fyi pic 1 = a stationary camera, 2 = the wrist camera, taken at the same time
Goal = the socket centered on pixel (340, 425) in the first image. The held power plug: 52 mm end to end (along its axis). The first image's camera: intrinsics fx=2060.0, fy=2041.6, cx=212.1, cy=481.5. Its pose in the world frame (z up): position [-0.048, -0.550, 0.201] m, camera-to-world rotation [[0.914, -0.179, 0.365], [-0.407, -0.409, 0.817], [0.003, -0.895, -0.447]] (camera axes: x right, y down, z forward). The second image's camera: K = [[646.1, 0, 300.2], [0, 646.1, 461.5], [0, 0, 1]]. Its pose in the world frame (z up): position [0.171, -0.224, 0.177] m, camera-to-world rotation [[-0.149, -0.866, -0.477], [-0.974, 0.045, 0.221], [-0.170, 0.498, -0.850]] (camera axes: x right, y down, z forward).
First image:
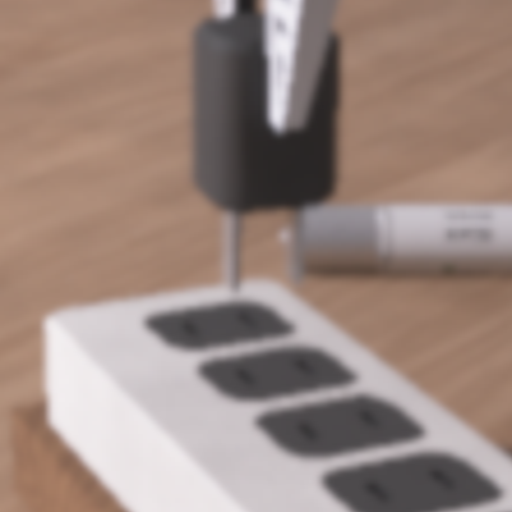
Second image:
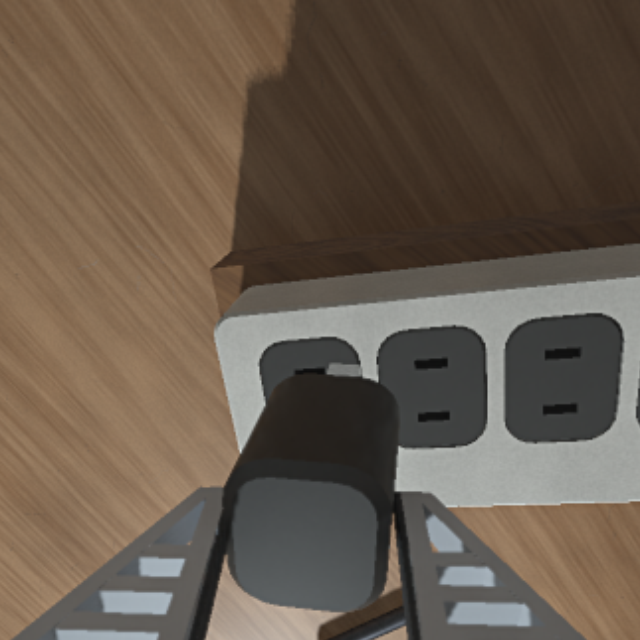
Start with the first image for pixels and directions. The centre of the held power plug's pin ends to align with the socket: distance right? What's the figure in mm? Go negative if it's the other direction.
15.4
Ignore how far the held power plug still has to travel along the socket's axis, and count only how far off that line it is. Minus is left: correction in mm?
15.4 mm
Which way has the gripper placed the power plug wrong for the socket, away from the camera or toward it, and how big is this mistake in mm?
Away from the camera, 42.2 mm.
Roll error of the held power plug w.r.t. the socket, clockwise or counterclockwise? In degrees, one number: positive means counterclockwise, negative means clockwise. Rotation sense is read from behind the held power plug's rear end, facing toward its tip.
-8
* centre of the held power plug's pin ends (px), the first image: (263, 284)
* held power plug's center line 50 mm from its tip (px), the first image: (266, 36)
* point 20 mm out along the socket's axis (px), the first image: (344, 324)
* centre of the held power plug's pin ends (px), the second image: (344, 395)
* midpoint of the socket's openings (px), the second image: (561, 382)
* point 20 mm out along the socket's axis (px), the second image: (580, 424)
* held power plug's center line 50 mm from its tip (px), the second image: (305, 538)
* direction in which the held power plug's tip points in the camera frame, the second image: [0.17, -0.50, 0.85]
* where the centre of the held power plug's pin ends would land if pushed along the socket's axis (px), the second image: (350, 374)
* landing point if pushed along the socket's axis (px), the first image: (262, 336)
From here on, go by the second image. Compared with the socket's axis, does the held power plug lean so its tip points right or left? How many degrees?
0°
